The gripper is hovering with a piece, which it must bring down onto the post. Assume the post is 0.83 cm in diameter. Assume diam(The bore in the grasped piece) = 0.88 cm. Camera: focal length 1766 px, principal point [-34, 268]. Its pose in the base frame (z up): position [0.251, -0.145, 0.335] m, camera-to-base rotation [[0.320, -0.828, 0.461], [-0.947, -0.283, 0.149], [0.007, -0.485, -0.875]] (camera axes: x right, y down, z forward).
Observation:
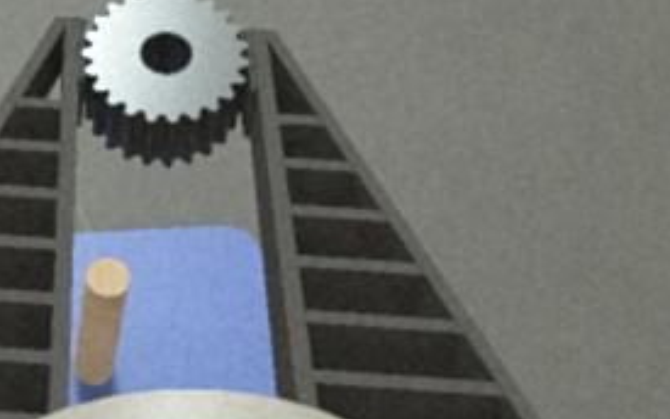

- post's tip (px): [108, 277]
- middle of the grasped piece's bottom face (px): [161, 100]
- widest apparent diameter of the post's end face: 44 px
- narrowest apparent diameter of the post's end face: 38 px
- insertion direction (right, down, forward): [-0.01, 0.48, 0.87]
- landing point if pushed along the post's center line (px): [139, 221]
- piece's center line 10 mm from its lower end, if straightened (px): [167, 66]
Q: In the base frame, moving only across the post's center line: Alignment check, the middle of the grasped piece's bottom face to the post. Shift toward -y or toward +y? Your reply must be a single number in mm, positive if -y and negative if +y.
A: -2.2
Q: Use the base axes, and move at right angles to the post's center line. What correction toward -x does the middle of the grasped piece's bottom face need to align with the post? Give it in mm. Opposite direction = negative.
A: 13.5
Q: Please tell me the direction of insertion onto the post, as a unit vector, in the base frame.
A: [0.00, 0.00, -1.00]
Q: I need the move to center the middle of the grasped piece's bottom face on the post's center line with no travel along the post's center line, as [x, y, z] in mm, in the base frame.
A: [-13.5, 2.2, 0.0]
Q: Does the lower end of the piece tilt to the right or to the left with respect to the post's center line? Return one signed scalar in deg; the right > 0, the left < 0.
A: 3
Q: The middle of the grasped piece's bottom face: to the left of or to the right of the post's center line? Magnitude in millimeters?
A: right, 4.0 mm
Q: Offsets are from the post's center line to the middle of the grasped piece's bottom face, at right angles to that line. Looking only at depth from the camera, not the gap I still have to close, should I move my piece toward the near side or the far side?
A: Toward the near side.
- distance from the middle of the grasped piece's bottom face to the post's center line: 13.7 mm
